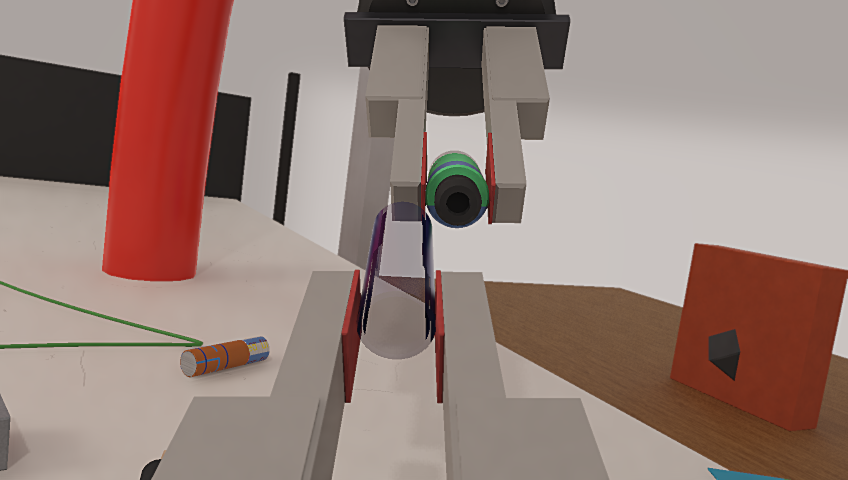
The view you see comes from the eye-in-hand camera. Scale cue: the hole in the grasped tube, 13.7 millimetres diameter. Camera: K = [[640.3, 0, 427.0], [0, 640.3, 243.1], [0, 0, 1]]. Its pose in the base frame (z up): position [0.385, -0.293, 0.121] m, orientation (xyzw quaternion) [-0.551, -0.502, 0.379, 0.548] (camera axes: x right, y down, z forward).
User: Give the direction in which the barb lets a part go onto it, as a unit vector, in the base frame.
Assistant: [-0.97, 0.22, 0.11]
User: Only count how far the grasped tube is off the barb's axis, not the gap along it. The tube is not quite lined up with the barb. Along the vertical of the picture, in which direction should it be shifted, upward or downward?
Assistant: Upward
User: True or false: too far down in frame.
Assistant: True
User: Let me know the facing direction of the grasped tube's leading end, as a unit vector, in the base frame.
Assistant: [-0.94, 0.15, 0.30]
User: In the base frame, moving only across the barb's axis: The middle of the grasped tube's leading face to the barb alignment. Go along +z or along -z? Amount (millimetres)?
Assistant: 8.5 mm +z
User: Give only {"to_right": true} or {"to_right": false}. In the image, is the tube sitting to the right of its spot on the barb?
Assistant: {"to_right": false}
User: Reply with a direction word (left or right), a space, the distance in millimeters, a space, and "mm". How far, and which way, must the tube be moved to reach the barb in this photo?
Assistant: right 15.1 mm
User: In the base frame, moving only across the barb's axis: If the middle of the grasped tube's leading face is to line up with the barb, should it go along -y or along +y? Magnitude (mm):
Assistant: 13.5 mm +y
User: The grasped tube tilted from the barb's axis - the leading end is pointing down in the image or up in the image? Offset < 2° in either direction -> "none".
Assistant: up
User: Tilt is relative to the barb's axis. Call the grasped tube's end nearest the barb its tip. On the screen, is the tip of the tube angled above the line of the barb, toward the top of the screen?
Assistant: Yes
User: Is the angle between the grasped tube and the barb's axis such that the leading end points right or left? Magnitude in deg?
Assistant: 2° left
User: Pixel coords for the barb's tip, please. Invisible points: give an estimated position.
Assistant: (458, 204)
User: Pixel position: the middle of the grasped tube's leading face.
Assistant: (402, 228)
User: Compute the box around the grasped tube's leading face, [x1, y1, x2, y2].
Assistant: [373, 201, 432, 255]
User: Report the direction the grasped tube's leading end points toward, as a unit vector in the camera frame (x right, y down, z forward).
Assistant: [-0.01, -0.41, 0.91]
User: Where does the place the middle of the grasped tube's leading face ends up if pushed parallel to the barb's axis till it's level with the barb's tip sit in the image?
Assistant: (403, 227)
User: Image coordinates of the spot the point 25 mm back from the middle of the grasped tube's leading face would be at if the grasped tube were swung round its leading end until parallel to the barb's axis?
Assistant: (396, 250)
